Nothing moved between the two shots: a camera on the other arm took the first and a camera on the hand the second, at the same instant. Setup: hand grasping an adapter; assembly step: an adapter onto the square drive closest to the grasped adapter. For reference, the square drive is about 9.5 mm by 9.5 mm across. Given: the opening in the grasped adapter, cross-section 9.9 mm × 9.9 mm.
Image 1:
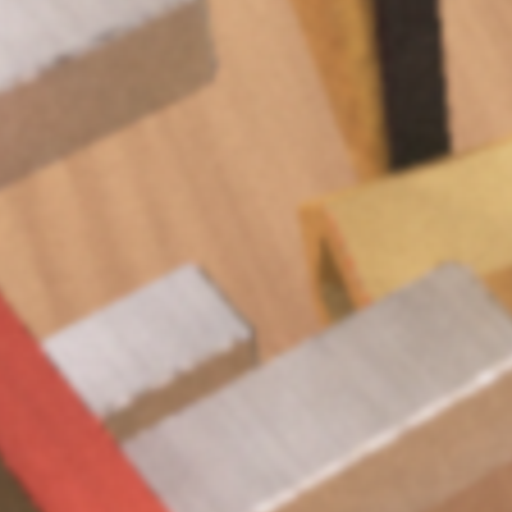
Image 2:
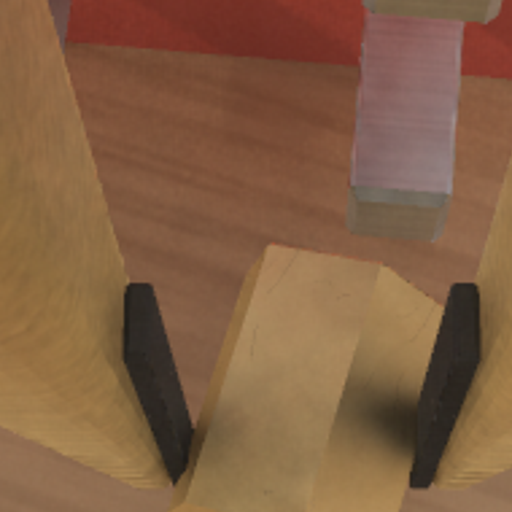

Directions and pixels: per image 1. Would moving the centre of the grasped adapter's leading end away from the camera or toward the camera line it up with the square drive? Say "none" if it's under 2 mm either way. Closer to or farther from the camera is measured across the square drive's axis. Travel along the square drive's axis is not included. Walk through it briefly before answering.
Image 1: leading end at (341, 310), square drive at (234, 328)
Image 2: leading end at (348, 292), square drive at (396, 221)
Let g be the gap along the axis, d the offset away from image 1's camera, and s the offset downward in image 1
s ≈ 2.9 mm
In image 1 it looks 8.1 mm out along the axis: 0.96 g - 0.27 d = 8.1
In image 2 it looks 6.8 mm out along the axis: 0.91 g + 0.35 d + 0.24 s = 6.8
Solving: g = 7.7 mm, d = -2.6 mm
Final answer: Away
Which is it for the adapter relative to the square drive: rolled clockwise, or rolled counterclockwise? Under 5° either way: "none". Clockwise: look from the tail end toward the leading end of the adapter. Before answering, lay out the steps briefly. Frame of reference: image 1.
Across its leading end, its midline runs from (298, 211) to (386, 413)
Matched to the square drive, that would run from (298, 228) to (386, 396)
So it's rolled about 15° counterclockwise
Final answer: Counterclockwise
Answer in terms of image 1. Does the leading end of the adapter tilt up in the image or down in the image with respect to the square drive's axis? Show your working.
Leading end at (341, 310)
10 mm back along its center line: (455, 271)
If it were straight, that would be at (443, 253)
The difference has a component of 21.6 px down in the image
At about 12.18 px/mm, that's 21.6 / 12.18 = 1.8 mm
Its tail end leans asin(1.8 / 10) = 10° that way, so its leading end points up in the image
Final answer: Up
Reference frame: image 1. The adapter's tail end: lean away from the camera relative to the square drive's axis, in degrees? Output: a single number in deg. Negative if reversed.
-6
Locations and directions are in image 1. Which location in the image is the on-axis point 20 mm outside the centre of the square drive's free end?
(439, 215)
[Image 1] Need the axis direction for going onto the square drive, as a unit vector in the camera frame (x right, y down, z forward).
[-0.79, 0.41, -0.45]
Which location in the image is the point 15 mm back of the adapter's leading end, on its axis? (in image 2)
(301, 444)
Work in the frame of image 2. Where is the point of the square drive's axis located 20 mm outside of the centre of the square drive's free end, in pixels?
(379, 425)
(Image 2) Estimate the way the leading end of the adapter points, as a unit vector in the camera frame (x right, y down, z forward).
[0.29, -0.93, 0.21]
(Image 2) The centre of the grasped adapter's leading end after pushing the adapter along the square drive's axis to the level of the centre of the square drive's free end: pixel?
(355, 216)
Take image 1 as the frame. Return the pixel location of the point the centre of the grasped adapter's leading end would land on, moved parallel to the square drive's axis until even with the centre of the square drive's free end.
(259, 355)
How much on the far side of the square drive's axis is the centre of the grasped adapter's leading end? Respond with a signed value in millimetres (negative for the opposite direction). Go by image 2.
-0.4
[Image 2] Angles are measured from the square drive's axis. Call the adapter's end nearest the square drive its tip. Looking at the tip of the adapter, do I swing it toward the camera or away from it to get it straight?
Away
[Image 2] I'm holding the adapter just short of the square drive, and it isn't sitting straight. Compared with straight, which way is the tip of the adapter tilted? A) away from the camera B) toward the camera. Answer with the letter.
B
